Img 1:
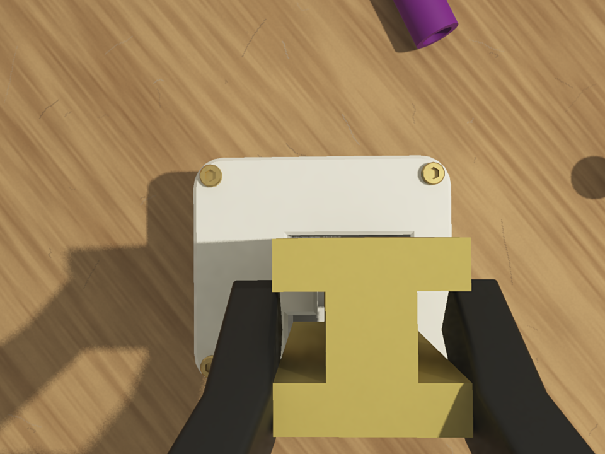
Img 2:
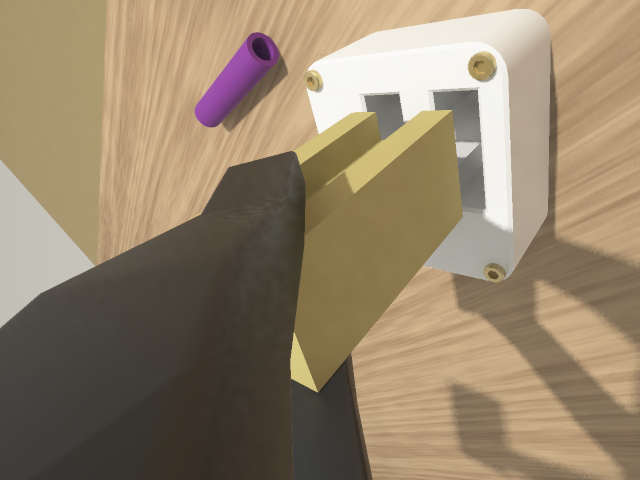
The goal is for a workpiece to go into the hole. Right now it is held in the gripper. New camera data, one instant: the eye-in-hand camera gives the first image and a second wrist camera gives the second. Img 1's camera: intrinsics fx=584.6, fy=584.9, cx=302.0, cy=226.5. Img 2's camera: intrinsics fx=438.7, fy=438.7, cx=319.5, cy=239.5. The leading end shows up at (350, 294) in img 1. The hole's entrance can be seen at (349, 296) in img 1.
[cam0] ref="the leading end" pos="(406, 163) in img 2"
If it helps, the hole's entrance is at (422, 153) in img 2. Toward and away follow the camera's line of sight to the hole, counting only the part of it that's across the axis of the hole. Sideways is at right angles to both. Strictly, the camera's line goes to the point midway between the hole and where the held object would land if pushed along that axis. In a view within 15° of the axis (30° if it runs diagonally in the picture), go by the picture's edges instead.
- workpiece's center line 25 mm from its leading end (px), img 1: (355, 305)
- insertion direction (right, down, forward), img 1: [0.03, 0.02, 1.00]
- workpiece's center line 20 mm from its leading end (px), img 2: (369, 197)
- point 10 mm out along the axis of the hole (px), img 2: (405, 168)
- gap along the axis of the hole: 7 mm
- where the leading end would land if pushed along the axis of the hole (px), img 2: (418, 153)
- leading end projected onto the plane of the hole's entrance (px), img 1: (349, 292)
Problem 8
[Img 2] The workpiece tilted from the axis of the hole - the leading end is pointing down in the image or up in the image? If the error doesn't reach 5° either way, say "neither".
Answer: neither
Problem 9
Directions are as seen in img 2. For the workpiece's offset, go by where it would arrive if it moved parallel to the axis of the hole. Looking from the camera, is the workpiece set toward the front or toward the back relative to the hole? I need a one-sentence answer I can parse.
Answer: It is set toward the back.
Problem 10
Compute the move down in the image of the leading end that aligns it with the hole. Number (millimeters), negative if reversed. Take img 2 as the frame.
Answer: 1
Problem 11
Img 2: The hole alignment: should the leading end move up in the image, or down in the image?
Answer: down
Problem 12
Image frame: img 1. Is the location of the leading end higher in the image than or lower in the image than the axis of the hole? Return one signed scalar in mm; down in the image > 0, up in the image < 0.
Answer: -1
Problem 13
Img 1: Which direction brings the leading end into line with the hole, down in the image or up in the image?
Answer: down
